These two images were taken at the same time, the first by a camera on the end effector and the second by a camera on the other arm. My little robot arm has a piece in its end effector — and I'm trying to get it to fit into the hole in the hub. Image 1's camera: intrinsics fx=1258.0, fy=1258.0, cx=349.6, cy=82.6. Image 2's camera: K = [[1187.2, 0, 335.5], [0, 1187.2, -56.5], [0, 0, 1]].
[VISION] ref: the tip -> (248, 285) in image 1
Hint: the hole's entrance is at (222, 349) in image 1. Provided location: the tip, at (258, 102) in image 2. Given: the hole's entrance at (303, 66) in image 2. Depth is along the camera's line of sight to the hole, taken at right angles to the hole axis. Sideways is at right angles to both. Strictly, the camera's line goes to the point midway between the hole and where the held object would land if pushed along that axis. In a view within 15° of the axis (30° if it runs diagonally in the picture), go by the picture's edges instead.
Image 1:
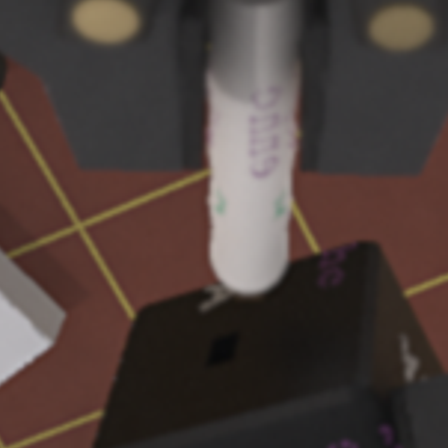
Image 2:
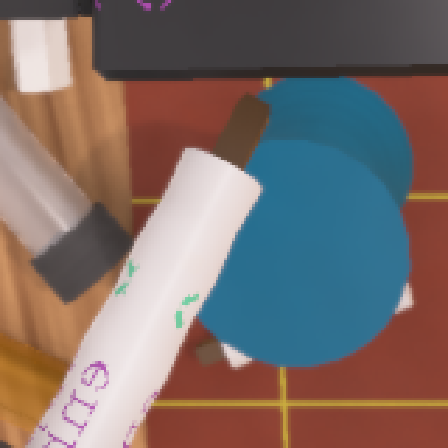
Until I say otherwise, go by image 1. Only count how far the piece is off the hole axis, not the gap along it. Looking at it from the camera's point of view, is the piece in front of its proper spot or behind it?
behind
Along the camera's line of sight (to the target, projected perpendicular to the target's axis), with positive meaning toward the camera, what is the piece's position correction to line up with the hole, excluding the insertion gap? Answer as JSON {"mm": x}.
{"mm": 2.3}
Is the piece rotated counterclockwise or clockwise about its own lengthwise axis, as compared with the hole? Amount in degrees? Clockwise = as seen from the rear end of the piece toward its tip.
Hard to tell from this view: probably between 9.0° clockwise and 21.0° counterclockwise. A closer look or another angle would help.
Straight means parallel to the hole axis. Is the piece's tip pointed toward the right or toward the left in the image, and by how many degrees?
Toward the left, 15.3°
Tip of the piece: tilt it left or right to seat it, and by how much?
Right by 15.3°
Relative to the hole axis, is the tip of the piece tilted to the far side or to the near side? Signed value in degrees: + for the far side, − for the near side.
30.6
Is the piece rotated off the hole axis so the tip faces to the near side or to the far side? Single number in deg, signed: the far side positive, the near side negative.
30.6
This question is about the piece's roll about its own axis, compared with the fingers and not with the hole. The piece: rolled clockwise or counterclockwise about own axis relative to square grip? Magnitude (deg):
Unclear from this view: probably between 20.0° clockwise and 10.0° counterclockwise. I'd look again from closer, or from another side.
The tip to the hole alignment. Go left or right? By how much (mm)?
left, 6.4 mm
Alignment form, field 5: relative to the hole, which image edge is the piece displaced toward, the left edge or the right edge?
Right edge
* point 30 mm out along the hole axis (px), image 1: (99, 150)
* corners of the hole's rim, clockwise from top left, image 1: (212, 338), (240, 330), (233, 360), (204, 368)
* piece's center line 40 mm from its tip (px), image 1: (254, 61)
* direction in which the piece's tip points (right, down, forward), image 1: [-0.07, 0.65, 0.75]
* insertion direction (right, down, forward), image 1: [0.39, 0.80, 0.44]
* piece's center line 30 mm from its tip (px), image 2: (113, 380)
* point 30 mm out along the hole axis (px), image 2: (307, 368)
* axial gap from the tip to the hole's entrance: 4.2 mm
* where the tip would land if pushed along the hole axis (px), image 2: (257, 62)
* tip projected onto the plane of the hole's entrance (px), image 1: (263, 310)
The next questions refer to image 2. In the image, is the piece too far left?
Yes
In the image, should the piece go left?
No
